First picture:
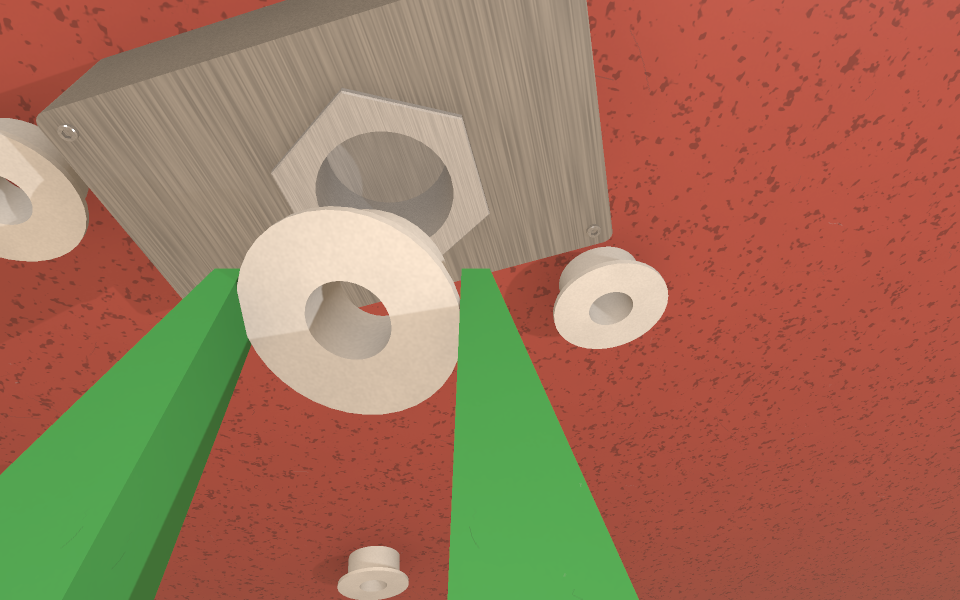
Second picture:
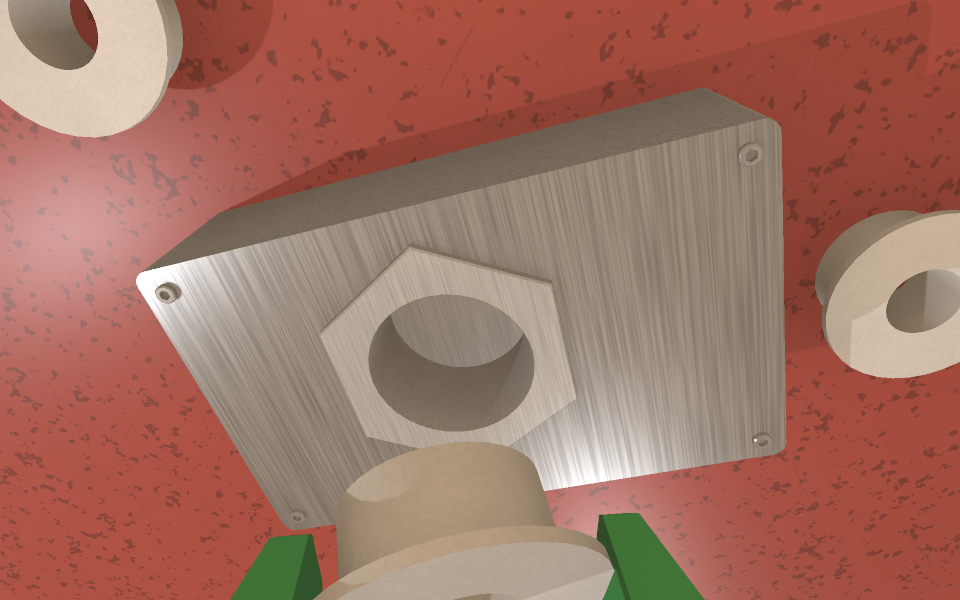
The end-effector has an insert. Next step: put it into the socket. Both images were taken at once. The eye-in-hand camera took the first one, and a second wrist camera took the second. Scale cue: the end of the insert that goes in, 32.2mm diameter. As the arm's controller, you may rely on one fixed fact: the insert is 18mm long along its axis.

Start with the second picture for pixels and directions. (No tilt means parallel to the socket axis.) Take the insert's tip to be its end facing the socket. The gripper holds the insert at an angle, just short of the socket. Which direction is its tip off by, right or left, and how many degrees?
Left, 17 degrees
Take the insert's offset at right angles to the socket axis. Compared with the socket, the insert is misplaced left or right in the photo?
Right
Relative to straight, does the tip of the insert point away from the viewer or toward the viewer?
toward
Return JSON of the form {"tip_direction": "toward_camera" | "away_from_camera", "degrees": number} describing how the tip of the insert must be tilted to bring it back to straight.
{"tip_direction": "away_from_camera", "degrees": 12}
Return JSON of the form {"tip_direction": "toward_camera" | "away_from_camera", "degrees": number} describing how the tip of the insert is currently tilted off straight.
{"tip_direction": "toward_camera", "degrees": 12}
